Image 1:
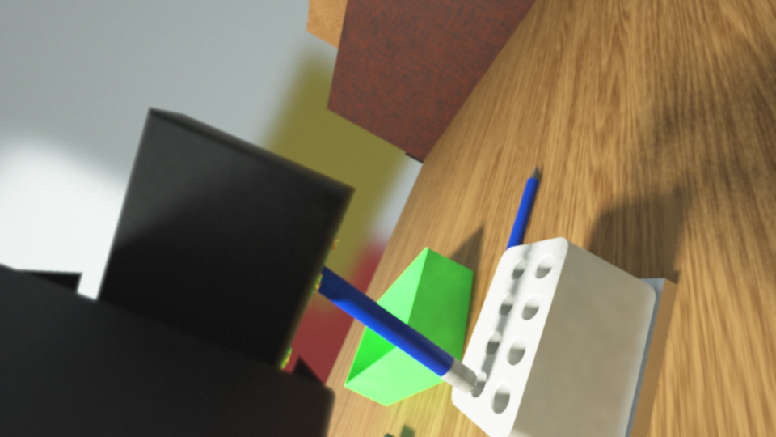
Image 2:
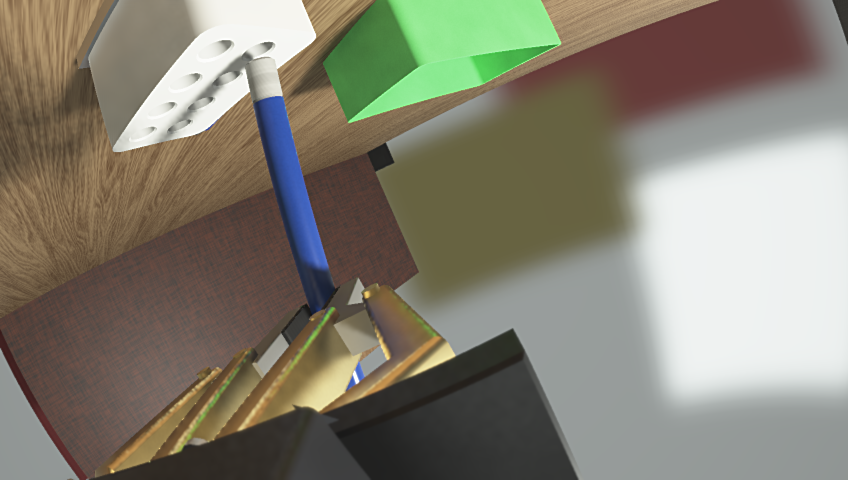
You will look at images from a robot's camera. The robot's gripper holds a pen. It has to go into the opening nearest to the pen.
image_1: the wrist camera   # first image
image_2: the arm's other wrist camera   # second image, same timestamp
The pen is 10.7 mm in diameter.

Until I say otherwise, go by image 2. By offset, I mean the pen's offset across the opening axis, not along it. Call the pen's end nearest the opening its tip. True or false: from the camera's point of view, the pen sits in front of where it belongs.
True
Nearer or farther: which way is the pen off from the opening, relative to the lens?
Nearer
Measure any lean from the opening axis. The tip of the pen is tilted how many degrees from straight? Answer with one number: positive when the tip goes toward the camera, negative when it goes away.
+3°
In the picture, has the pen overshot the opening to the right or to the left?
It has overshot to the left.
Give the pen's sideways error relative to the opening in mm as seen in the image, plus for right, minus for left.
-0.9 mm
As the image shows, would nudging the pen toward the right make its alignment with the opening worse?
No
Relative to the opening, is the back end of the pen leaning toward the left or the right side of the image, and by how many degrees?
Toward the left side, 9 degrees
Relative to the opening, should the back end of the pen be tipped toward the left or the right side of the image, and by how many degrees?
Toward the right side, 9 degrees
